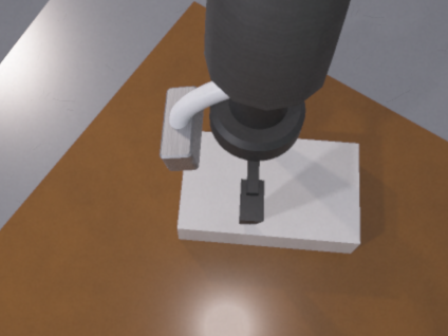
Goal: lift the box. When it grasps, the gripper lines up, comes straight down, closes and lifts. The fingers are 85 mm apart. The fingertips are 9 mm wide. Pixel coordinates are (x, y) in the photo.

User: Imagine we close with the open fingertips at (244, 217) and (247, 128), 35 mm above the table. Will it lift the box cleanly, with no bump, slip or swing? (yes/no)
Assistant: no
